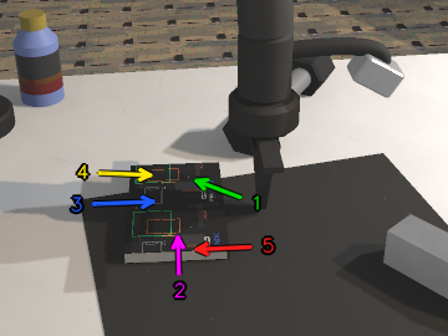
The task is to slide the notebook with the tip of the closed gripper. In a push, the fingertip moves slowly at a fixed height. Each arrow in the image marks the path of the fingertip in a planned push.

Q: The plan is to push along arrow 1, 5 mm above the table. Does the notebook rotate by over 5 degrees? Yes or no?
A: Yes

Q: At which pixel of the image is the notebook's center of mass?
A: [176, 208]

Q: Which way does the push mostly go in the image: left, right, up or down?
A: left

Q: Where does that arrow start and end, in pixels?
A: From [240, 197] to [196, 180]
